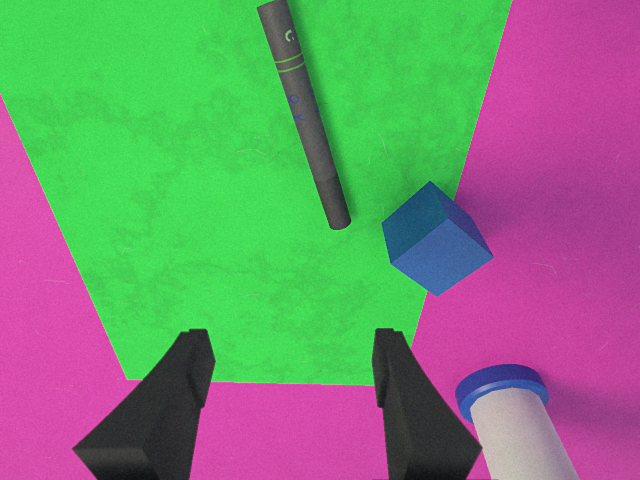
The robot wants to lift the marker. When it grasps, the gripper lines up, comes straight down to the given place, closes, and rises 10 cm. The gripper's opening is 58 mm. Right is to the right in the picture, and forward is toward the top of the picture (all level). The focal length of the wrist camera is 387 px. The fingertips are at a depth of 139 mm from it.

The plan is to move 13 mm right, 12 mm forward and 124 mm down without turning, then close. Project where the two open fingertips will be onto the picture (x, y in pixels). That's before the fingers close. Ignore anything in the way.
[276, 161] and [373, 161]

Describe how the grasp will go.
The fingers miss it, and close on air.
